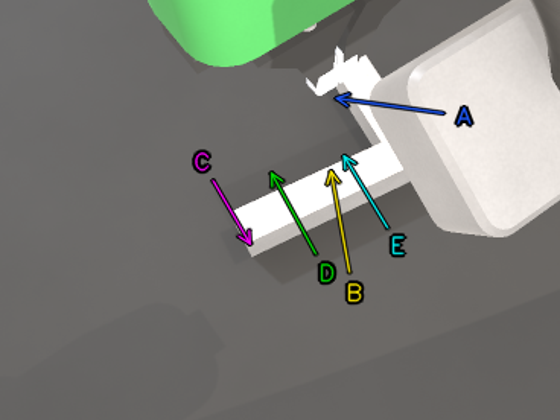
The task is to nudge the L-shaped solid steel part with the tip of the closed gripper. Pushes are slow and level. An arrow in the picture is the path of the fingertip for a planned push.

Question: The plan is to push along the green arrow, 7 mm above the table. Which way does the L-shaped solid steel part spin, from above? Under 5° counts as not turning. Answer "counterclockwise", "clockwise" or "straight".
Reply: clockwise

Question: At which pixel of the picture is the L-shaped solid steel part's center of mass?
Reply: [348, 161]

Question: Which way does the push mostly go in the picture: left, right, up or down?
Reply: up

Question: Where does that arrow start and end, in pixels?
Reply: From [315, 253] to [271, 173]
